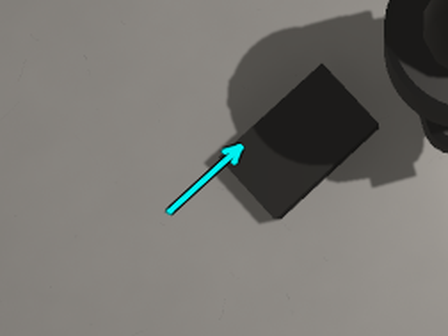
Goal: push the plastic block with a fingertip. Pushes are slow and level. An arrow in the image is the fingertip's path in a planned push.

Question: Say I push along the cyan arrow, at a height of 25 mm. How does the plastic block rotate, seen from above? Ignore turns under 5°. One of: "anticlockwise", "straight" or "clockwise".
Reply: clockwise
